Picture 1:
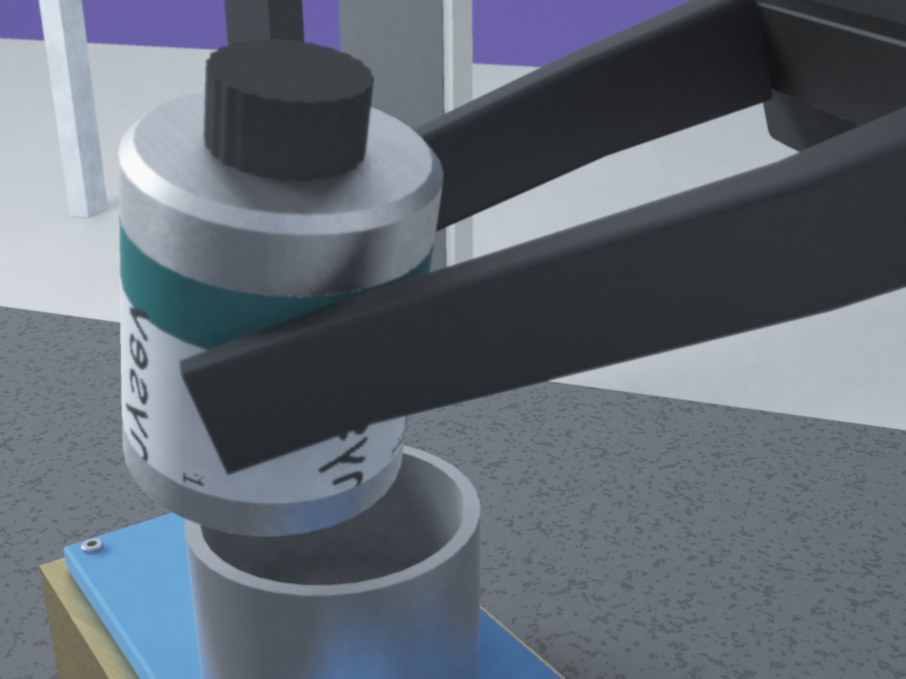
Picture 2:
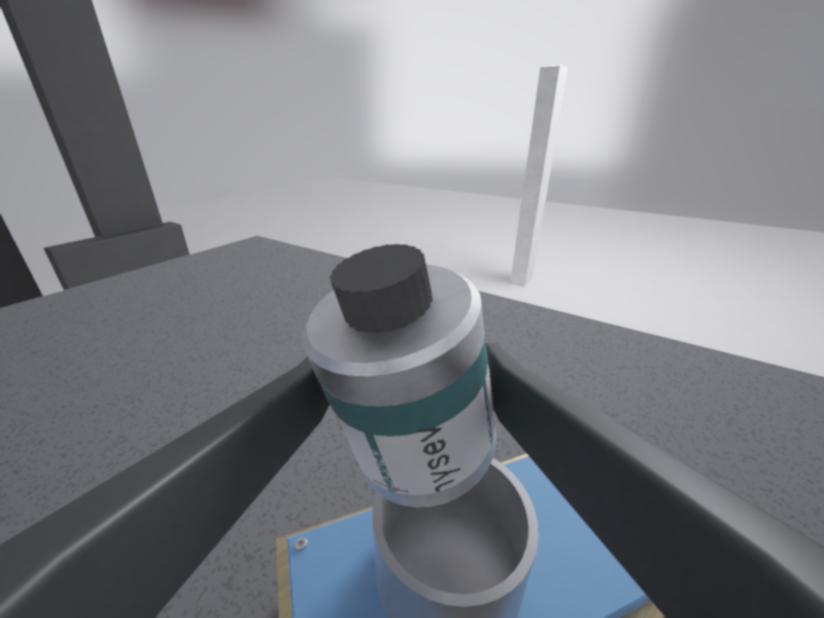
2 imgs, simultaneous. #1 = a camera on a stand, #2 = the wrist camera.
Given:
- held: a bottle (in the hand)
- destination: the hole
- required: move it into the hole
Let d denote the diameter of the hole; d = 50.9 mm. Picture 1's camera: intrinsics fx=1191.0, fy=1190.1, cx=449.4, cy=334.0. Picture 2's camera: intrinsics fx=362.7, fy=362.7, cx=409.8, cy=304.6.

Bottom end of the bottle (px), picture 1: (264, 449)
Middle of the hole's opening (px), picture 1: (333, 508)
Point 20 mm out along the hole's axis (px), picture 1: (328, 416)
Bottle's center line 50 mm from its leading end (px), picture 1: (282, 198)
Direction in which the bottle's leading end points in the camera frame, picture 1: [-0.14, 0.83, 0.54]
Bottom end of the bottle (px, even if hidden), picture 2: (426, 440)
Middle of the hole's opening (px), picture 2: (453, 509)
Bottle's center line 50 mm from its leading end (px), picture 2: (395, 330)
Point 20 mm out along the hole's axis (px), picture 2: (456, 470)
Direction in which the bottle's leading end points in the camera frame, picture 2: [0.20, 0.82, 0.54]
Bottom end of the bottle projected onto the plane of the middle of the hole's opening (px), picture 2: (425, 477)
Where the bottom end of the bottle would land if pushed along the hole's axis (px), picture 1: (272, 543)

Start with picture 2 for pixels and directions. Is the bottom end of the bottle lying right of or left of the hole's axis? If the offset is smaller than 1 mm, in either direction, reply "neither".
Left

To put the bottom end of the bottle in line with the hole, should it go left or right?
Right

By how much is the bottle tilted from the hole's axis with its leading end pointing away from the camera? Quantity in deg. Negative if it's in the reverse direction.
+7

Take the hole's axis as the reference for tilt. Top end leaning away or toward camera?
toward

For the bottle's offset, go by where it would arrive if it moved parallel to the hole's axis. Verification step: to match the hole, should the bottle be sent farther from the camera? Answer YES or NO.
NO

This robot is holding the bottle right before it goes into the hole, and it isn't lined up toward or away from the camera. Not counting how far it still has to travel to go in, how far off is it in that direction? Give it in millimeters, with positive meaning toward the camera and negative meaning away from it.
-11.5 mm

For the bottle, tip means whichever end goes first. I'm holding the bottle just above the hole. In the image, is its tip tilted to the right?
Yes

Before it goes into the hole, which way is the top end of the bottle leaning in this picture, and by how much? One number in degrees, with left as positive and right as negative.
11°
